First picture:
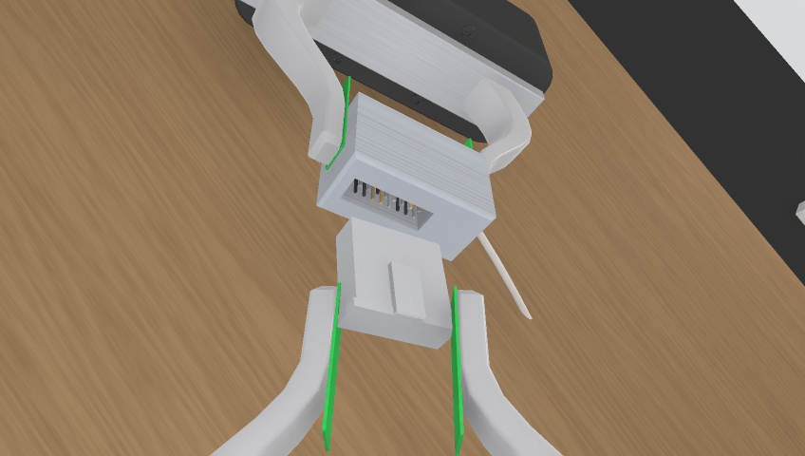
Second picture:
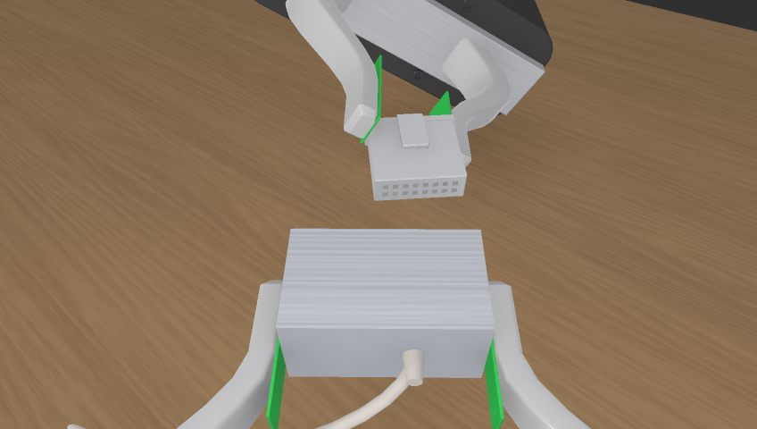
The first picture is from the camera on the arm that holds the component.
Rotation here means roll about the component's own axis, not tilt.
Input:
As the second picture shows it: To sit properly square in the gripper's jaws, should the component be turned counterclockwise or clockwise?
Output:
Clockwise
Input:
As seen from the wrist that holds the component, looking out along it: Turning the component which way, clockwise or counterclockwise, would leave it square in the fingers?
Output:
Counterclockwise
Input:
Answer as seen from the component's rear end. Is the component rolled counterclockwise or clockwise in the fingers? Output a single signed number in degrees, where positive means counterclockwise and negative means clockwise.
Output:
-29.6
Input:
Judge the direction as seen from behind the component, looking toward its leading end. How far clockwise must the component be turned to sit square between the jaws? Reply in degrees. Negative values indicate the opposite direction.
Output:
-29.6
